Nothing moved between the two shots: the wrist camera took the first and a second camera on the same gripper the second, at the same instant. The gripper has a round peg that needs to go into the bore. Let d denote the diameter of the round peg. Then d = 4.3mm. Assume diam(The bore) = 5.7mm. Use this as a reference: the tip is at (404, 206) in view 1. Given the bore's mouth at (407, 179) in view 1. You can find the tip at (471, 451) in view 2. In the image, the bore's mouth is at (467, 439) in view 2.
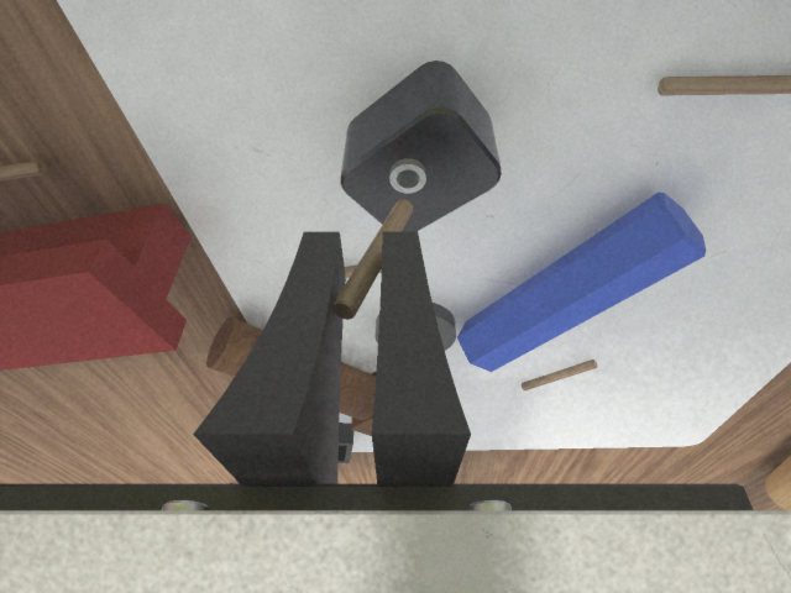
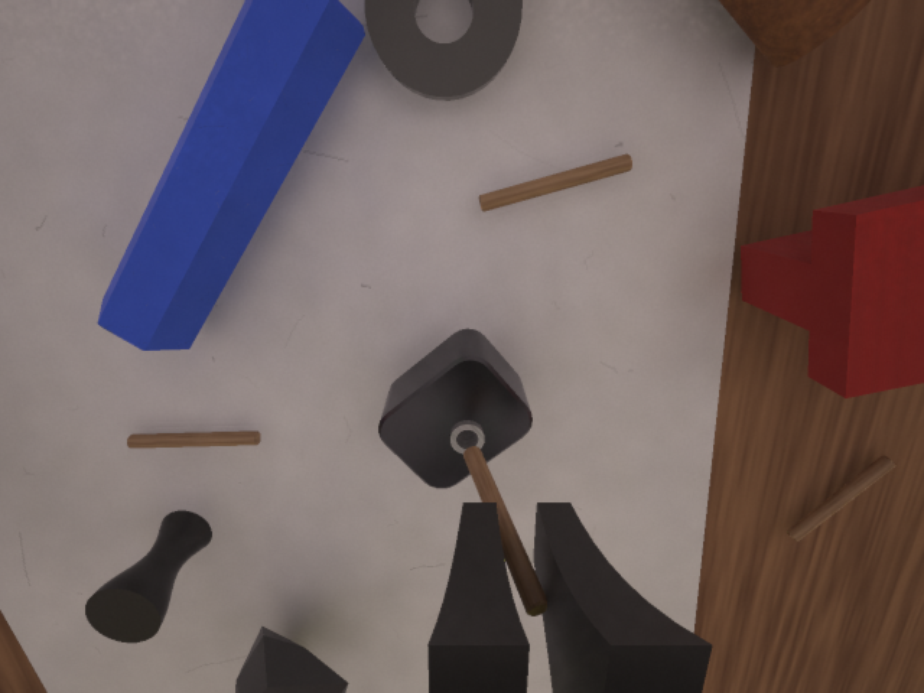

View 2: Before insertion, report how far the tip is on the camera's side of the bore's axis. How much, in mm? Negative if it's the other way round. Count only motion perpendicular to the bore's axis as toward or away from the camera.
1.6

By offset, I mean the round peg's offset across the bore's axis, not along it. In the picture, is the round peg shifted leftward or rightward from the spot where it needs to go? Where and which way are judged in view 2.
It's shifted rightward.

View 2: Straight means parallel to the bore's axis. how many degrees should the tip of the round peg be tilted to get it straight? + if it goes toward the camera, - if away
-14°

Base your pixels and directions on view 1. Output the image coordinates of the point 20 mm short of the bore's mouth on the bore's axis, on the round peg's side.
(408, 238)

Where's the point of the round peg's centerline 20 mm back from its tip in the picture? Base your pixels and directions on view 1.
(377, 252)

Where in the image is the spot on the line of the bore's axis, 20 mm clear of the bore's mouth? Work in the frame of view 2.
(469, 488)

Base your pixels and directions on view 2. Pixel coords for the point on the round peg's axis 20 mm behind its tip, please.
(500, 520)

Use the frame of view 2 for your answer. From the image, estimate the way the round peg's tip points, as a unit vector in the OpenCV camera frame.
[-0.28, -0.53, 0.80]

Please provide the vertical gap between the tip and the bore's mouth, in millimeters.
8.2

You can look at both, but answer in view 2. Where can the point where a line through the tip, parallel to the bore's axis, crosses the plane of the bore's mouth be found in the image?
(470, 434)

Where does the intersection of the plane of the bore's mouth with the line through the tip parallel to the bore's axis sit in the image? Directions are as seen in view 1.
(404, 184)

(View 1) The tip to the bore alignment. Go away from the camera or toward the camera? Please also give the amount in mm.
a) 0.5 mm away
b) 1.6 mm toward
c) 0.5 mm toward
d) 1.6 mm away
b

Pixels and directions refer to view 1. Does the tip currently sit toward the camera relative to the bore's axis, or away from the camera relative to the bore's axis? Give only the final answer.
away
